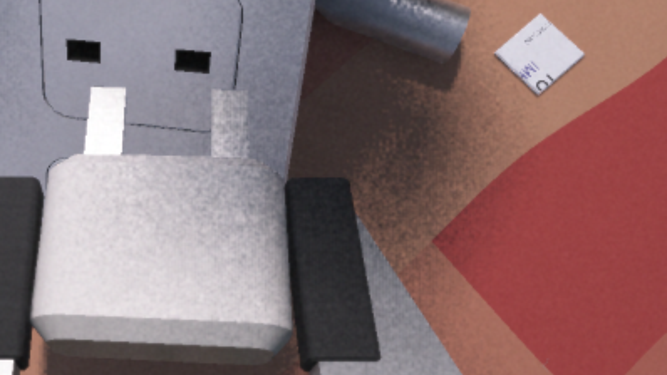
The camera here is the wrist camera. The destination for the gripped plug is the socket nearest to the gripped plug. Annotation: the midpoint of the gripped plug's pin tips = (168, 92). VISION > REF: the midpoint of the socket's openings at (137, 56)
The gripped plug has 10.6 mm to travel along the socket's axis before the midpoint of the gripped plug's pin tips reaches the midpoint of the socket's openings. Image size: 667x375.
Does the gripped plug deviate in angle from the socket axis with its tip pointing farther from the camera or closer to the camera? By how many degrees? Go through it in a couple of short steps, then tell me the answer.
Tip at (168, 92)
30 mm back along its center line: (163, 248)
If it were straight, that would be at (143, 181)
The difference has a component of 75.9 px farther from the camera
At about 5.19 px/mm, that's 75.9 / 5.19 = 14.6 mm
Its tail end leans asin(14.6 / 30) = 29° that way, so its tip points closer to the camera
Answer: 29 deg closer
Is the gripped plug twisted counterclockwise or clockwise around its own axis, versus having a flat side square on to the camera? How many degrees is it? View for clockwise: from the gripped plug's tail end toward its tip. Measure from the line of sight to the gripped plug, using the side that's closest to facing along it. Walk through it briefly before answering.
Across its tip, its midline runs from (93, 90) to (245, 93)
Square to the camera, that would run from (92, 89) to (245, 95)
So it's rolled about 2° counterclockwise
Answer: 2 deg counterclockwise
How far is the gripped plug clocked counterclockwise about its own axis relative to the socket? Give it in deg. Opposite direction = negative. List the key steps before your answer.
Across its tip, its midline runs from (93, 90) to (245, 93)
Matched to the socket, that would run from (92, 90) to (245, 94)
So it's rolled about 1° counterclockwise
Answer: 1
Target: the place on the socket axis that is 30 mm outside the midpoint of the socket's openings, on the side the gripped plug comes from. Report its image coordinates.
(106, 129)
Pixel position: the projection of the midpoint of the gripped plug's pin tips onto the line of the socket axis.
(127, 78)
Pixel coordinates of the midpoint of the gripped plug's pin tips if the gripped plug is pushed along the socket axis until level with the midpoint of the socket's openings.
(175, 68)
